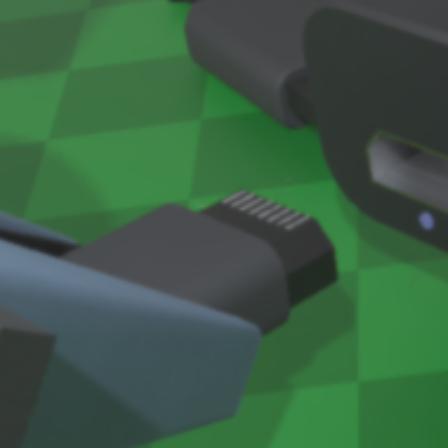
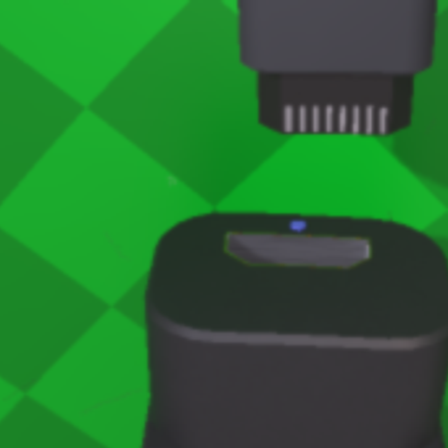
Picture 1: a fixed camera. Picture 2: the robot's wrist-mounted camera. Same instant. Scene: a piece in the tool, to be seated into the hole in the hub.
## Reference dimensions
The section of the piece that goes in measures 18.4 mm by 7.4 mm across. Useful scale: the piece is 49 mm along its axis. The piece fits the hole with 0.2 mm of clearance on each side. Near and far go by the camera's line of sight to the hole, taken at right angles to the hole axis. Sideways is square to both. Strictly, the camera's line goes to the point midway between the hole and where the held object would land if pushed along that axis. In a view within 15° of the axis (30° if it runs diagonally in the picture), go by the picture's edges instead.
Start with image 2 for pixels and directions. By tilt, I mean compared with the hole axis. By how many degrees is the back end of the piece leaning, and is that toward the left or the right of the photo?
3°, toward the left.
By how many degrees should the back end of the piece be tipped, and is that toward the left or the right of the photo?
3°, toward the right.
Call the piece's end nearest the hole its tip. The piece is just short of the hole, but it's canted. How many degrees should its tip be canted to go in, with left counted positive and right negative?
+3°
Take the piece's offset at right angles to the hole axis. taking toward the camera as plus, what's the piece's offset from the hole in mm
+1 mm
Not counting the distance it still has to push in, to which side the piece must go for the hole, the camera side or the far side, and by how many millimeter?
To the far side, 1 mm.
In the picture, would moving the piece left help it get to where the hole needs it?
Yes
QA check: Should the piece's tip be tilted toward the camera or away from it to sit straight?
The tip should be tilted 4° toward the camera.
